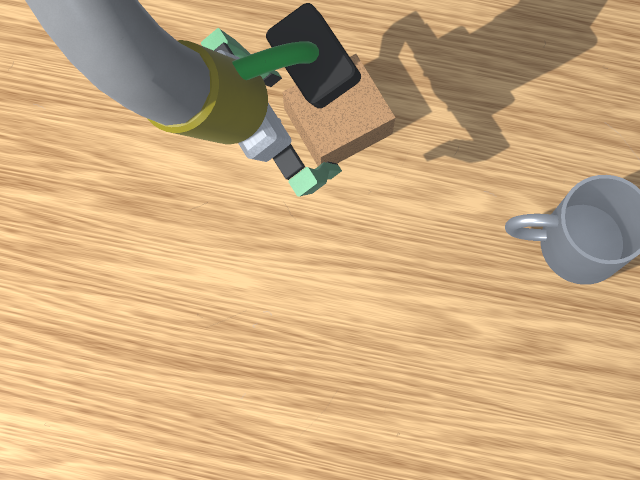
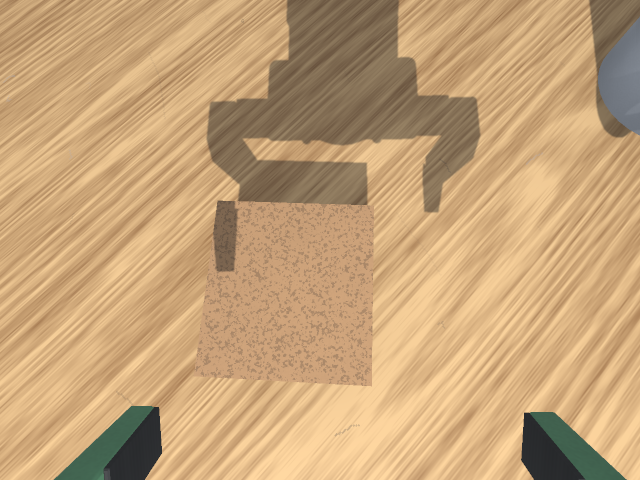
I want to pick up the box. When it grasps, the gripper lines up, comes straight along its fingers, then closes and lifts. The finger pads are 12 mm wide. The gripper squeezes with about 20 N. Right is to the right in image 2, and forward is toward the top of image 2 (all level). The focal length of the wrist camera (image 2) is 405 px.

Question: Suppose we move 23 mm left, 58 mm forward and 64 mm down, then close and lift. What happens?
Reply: It's held firmly, and lifts cleanly.
